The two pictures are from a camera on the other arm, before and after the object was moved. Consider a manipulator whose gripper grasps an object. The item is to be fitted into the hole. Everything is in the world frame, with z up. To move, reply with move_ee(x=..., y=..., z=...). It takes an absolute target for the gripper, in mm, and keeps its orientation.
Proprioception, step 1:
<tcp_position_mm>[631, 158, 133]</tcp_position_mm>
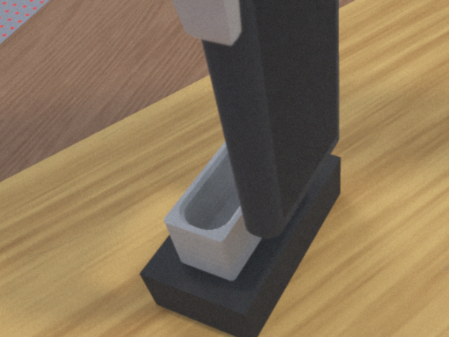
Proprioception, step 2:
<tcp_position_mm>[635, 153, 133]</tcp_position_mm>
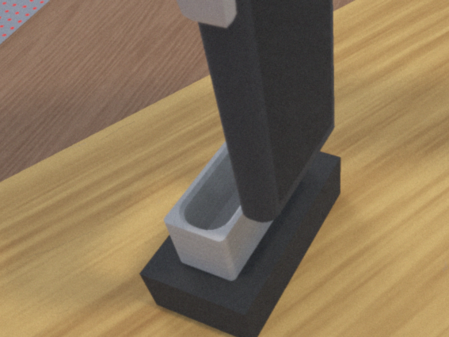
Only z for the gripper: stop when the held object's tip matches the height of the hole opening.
move_ee(x=635, y=153, z=122)
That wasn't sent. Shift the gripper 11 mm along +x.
move_ee(x=646, y=153, z=133)
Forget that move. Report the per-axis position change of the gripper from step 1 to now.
[4, -5, 0]
